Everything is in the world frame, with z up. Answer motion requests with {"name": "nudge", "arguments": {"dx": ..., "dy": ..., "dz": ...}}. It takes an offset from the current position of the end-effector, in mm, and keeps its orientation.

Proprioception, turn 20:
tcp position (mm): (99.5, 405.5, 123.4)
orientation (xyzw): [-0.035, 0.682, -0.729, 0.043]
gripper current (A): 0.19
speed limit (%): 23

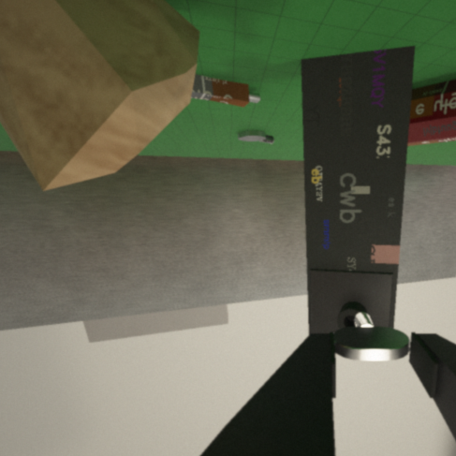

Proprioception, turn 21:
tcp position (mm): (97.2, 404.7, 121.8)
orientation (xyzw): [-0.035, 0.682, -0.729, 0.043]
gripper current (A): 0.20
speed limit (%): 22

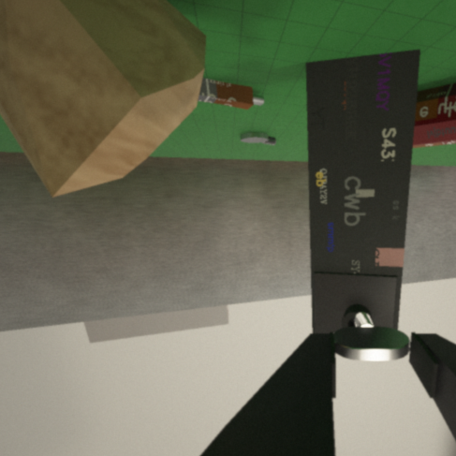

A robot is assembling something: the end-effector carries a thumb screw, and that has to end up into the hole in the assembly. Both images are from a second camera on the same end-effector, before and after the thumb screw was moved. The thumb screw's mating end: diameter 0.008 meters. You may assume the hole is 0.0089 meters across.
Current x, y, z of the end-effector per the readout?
(97.2, 404.7, 121.8)

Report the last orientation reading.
[-0.035, 0.682, -0.729, 0.043]

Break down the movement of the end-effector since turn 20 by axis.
(-2.3, -0.8, -1.6)

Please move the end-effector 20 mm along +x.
{"name": "nudge", "arguments": {"dx": 20.0, "dy": 0.0, "dz": 0.0}}
